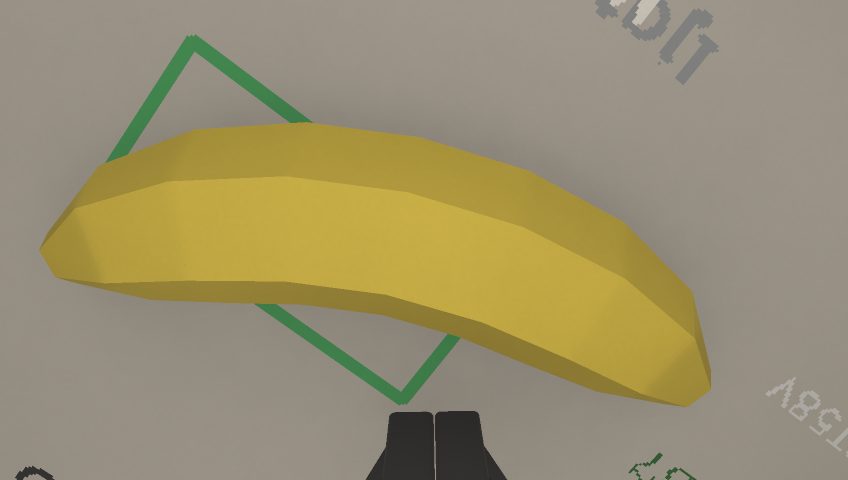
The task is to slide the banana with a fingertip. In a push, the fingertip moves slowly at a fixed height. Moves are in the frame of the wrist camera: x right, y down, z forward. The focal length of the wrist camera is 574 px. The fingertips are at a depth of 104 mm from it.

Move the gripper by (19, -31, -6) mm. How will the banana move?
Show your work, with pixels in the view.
The push goes from (434, 442) to (545, 274).
In the view, it goes mostly up.
The center of mass is at (395, 253).
The push's line passes right of the center of mass.
Pushing up, right of the center of mass, turns it counterclockwise.
Answer: It slides, and turns counterclockwise by about 25° (seen from above).

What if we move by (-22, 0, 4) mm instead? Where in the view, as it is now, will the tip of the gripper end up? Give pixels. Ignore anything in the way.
(316, 435)

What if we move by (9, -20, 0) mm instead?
(482, 334)
